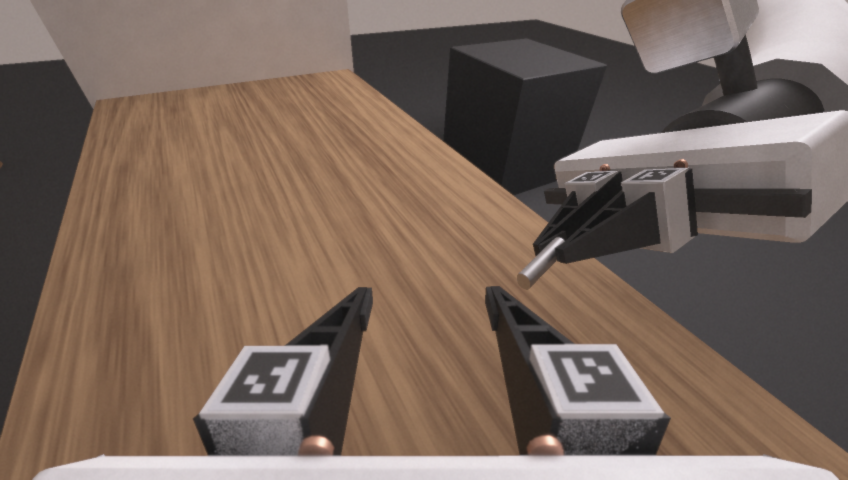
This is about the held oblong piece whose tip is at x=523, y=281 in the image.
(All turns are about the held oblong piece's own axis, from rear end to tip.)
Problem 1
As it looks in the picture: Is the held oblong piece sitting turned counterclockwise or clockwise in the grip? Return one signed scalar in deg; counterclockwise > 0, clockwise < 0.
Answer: -18
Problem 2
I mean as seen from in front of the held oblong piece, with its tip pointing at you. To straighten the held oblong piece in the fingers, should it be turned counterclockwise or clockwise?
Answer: Counterclockwise
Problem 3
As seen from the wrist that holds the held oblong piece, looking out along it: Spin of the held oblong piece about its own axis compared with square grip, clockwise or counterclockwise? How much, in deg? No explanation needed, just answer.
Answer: 18° counterclockwise
